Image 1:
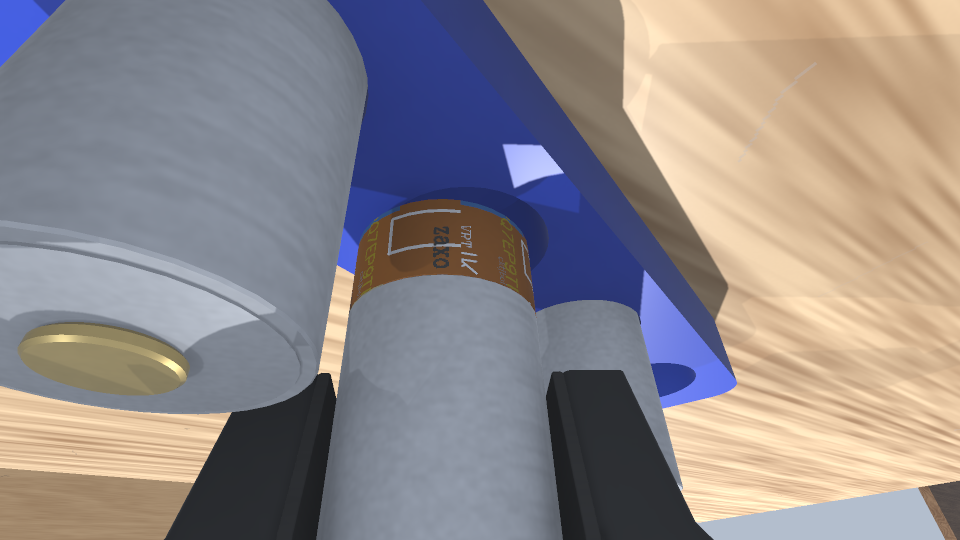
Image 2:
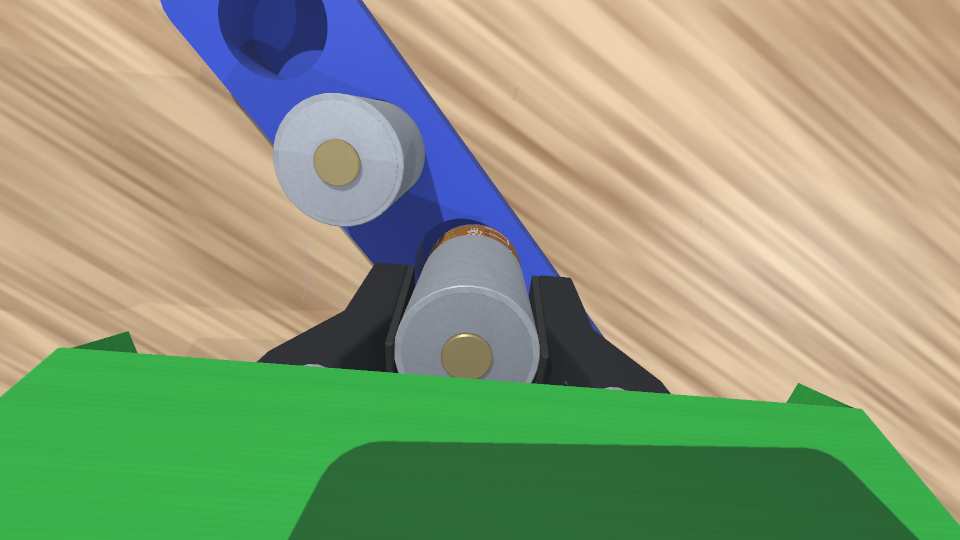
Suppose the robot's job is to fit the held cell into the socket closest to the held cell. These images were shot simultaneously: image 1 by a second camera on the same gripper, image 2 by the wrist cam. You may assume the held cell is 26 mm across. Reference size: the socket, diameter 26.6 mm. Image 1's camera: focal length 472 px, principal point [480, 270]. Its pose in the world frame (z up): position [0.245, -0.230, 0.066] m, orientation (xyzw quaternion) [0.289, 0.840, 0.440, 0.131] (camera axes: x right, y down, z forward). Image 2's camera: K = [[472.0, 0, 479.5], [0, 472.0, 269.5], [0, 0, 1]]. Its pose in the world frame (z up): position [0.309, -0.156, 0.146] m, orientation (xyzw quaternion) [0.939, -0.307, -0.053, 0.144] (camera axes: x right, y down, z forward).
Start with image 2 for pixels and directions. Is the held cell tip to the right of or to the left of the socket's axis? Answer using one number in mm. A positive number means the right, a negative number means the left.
3.3
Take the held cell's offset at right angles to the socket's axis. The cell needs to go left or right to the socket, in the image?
Left
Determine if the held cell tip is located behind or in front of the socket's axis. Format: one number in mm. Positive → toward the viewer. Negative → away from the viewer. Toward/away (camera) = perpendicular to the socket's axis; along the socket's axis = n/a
-0.3
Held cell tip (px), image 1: [444, 255]
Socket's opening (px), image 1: [465, 246]
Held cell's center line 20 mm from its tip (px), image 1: [443, 377]
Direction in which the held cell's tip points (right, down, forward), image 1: [-0.04, -0.82, 0.58]
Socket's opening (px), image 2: [462, 264]
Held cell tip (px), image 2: [473, 269]
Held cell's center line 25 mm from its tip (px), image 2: [470, 302]
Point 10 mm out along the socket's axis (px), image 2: [460, 276]
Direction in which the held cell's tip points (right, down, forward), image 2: [0.01, -0.30, 0.95]
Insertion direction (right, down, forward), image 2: [0.01, -0.30, 0.95]
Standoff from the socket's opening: 2.2 mm
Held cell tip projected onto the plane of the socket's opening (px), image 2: [473, 267]
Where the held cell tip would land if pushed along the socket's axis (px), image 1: [444, 244]
